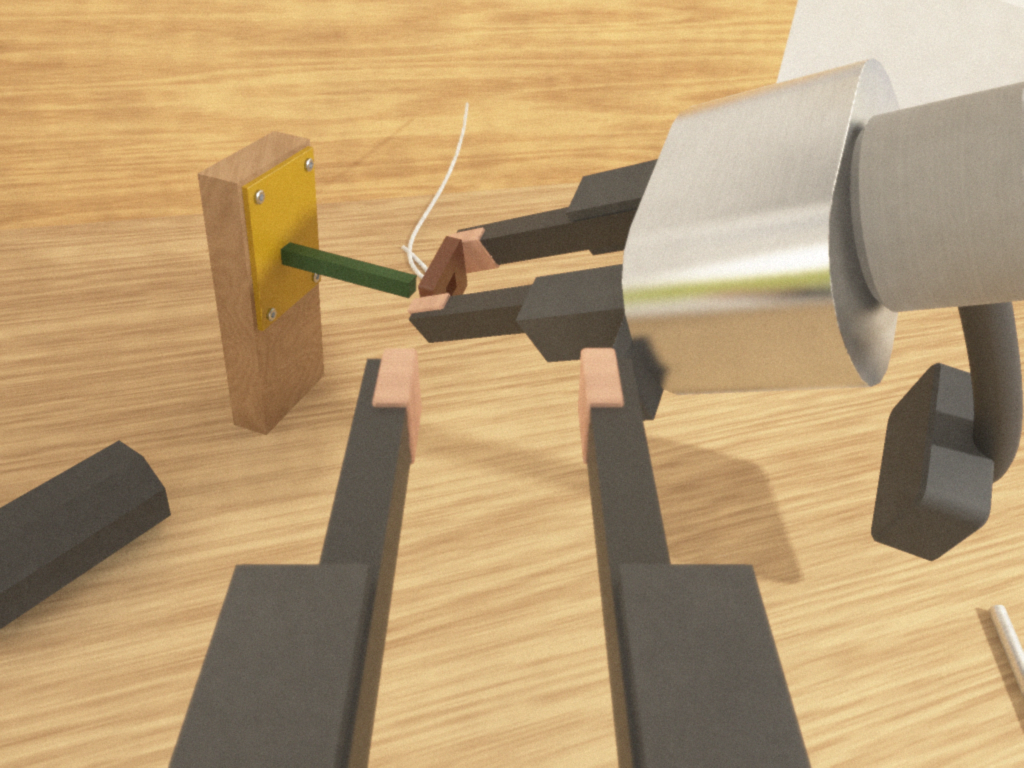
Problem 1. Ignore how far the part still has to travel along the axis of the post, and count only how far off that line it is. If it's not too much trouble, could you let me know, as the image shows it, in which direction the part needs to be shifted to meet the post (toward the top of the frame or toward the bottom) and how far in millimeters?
Toward the bottom of the frame, 3.6 mm
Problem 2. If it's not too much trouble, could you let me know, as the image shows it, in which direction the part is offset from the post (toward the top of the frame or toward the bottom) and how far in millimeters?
Toward the top of the frame, 3.6 mm
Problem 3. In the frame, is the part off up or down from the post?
up
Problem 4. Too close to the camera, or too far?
Too close.
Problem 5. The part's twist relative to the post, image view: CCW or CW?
CCW
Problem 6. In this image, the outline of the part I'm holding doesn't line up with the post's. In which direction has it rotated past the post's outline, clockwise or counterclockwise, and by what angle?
Counterclockwise, 21°.
